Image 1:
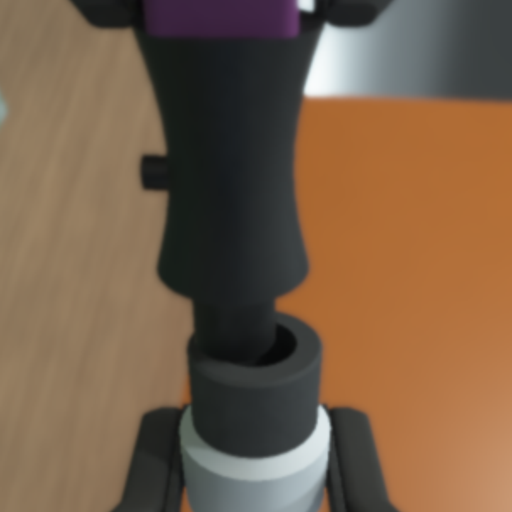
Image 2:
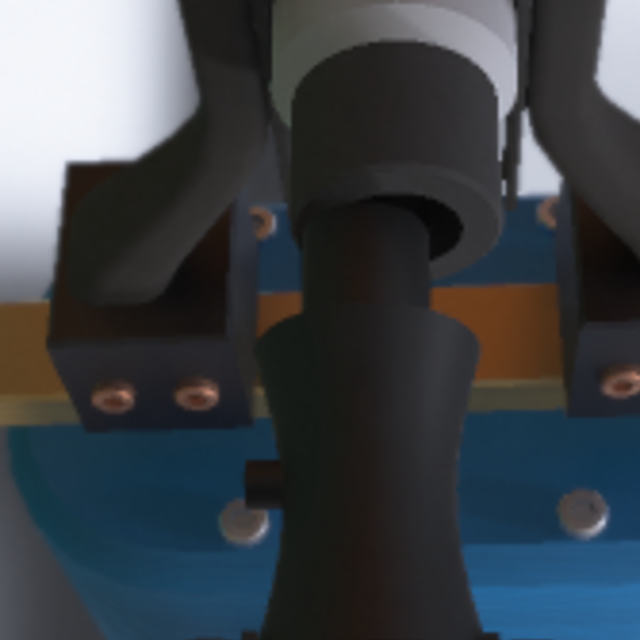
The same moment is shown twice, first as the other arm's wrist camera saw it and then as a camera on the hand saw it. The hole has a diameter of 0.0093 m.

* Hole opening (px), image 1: (254, 342)
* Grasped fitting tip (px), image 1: (234, 338)
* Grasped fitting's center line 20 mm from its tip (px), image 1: (230, 157)
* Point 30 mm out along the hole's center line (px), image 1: (253, 35)
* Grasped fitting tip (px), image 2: (365, 234)
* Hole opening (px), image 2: (396, 231)
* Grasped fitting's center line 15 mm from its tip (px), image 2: (368, 434)
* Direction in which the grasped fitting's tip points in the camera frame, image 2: [-0.01, -0.95, 0.32]
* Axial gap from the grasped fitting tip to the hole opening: 0.3 mm
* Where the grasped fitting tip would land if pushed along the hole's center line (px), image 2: (365, 230)
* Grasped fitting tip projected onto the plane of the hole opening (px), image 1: (234, 340)
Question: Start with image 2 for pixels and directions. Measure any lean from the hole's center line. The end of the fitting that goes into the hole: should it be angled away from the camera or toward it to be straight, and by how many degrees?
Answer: Away from the camera, 3°
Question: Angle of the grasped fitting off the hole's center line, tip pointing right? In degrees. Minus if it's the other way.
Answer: 0
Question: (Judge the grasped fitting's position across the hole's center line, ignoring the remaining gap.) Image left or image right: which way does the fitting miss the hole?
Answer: Image left
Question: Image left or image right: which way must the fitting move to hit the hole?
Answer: Image right
